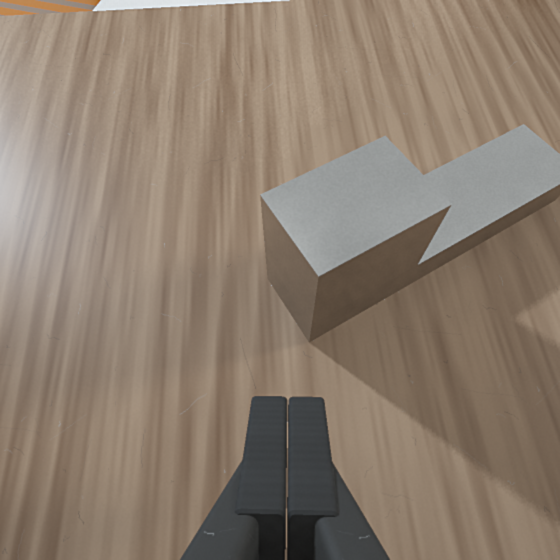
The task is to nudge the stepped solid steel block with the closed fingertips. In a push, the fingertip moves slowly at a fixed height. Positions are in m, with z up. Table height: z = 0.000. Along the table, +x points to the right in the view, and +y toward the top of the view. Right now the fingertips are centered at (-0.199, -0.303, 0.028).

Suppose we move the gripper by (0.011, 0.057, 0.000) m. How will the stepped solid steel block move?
It slides, and turns clockwise by about 20° (seen from above).
